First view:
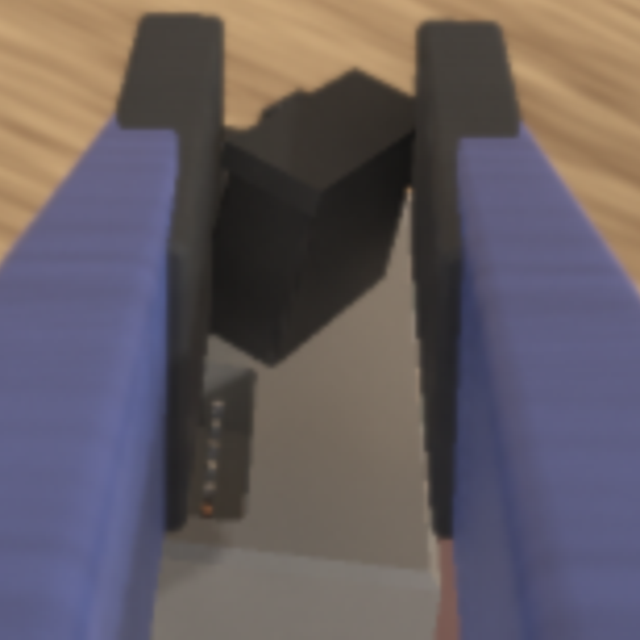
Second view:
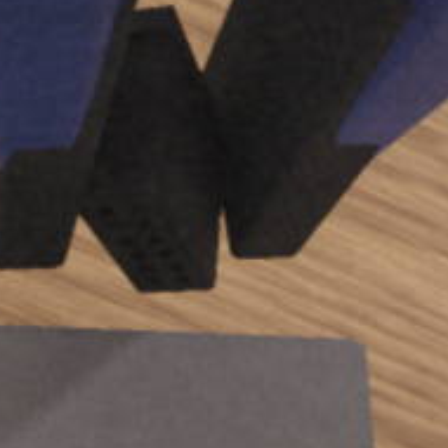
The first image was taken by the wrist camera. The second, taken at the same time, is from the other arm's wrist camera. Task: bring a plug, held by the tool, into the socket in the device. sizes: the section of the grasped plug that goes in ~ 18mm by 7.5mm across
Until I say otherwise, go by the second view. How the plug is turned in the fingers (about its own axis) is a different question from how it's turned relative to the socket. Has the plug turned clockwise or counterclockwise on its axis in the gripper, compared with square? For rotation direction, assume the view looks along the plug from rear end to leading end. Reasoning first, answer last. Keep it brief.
Across its leading end, its midline runs from [102, 250] to [190, 245]
Square in the fingers, that would run from [100, 239] to [190, 256]
So it's rolled about 29° clockwise
Final answer: Clockwise

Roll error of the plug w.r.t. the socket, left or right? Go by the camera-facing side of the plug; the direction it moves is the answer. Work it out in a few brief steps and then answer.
Across its leading end, its midline runs from [102, 250] to [190, 245]
Matched to the socket, that would run from [100, 239] to [190, 255]
So it's rolled about 29° left
Final answer: Left

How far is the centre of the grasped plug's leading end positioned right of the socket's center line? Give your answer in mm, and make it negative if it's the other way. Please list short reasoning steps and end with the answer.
Leading end at [146, 248], socket at [82, 383]
Gap along the axis ≈ 11.7 mm
Pushed straight in, it lands at [151, 386]
Its miss has a component of 69.3 px right
Scale that way ≈ 12.81 px/mm
Offset = 69.3 / 12.81 = 5.4 mm
Final answer: 5.4

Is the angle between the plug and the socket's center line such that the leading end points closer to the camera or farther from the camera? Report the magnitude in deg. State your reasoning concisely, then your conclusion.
Leading end at [146, 248]
10 mm back along its center line: [156, 137]
If it were straight, that would be at [141, 135]
The difference has a component of 1.0 px farther from the camera
At about 6.51 px/mm, that's 1.0 / 6.51 = 0.2 mm
Its rear end leans asin(0.2 / 10) = 1° that way, so its leading end points closer to the camera
Final answer: Closer, 1°

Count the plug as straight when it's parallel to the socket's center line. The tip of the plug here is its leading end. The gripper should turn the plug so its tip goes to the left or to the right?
So the tip goes to the right.
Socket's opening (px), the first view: [199, 434]
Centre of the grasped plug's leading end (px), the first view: [291, 299]
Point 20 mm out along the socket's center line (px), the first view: [230, 190]
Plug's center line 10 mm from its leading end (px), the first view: [324, 179]
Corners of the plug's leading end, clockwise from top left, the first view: [185, 321], [307, 235], [387, 278], [272, 373]
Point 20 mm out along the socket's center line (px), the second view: [76, 146]
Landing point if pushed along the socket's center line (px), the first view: [271, 439]
